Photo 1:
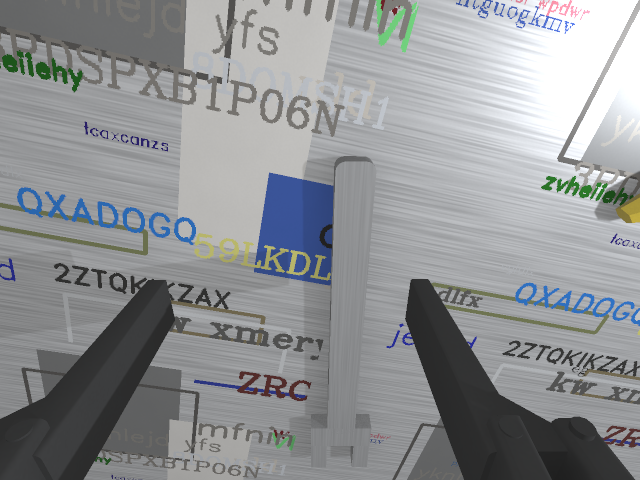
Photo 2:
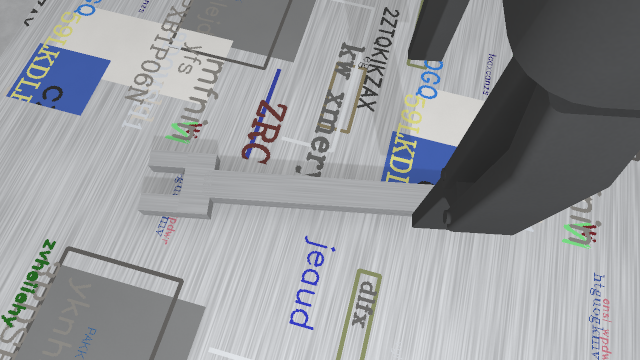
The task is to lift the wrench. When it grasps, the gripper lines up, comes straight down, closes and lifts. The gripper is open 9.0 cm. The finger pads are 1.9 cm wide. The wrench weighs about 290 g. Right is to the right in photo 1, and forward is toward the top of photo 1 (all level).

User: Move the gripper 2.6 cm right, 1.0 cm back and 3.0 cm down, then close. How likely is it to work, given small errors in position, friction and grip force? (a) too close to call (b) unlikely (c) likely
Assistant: a

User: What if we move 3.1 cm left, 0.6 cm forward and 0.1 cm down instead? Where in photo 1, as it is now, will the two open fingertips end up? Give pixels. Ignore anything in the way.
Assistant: (84, 287) and (325, 286)

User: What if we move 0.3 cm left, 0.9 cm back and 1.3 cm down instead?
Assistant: (178, 298) and (390, 298)
